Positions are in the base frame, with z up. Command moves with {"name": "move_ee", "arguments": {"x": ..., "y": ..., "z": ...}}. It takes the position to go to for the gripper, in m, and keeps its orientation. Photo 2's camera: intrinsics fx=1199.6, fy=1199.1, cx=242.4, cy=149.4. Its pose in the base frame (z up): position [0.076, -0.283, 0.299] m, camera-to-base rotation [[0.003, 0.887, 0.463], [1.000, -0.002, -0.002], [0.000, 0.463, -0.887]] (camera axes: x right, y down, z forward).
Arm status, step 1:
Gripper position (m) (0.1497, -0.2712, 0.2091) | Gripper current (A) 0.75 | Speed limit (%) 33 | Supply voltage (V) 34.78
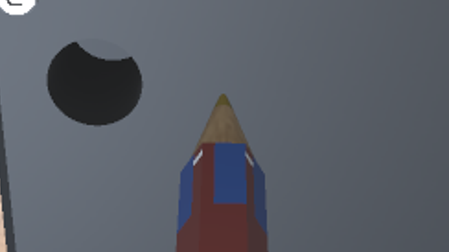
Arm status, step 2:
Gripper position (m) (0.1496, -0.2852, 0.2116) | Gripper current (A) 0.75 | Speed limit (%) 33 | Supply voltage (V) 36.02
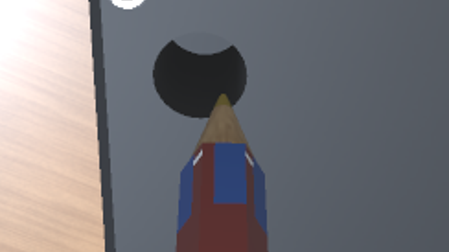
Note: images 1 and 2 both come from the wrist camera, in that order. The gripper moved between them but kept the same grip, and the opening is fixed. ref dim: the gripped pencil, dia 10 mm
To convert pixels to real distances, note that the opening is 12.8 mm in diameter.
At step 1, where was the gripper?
(0.1497, -0.2712, 0.2091)

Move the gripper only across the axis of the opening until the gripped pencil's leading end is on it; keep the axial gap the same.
{"name": "move_ee", "arguments": {"x": 0.1493, "y": -0.2884, "z": 0.2116}}

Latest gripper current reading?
0.75 A
